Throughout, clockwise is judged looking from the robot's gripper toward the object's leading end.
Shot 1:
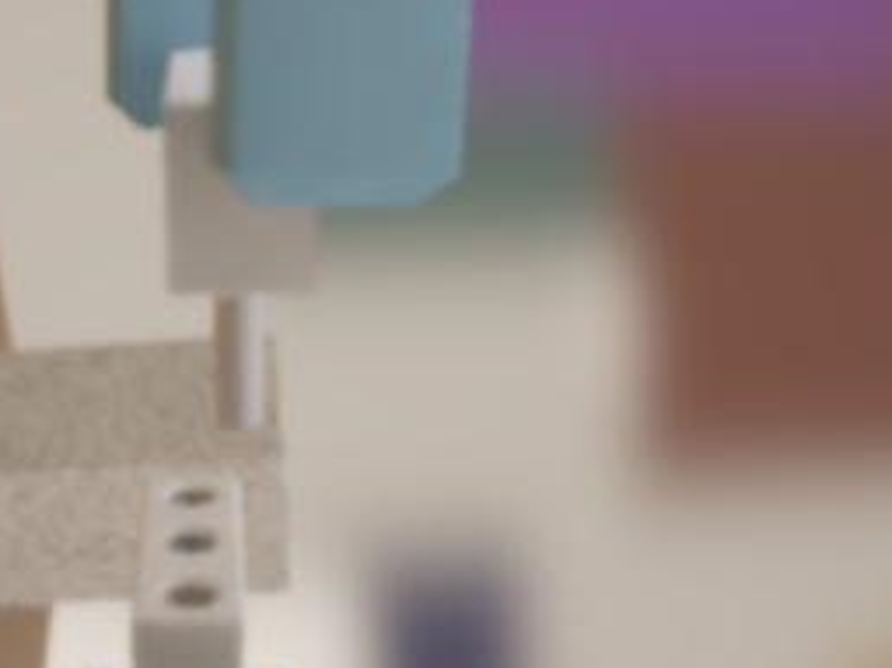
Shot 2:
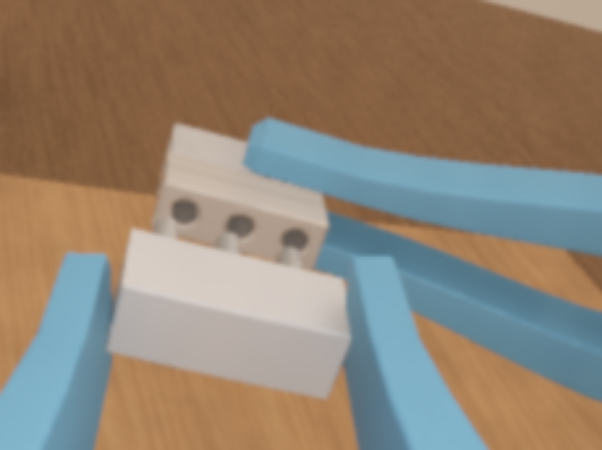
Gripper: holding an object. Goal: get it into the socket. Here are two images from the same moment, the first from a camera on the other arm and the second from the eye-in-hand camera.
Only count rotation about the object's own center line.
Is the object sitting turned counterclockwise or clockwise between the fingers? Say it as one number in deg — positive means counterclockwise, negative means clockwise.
-15.3
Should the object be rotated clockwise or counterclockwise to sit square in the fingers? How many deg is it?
15.3° counterclockwise
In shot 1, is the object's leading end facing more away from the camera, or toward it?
Away
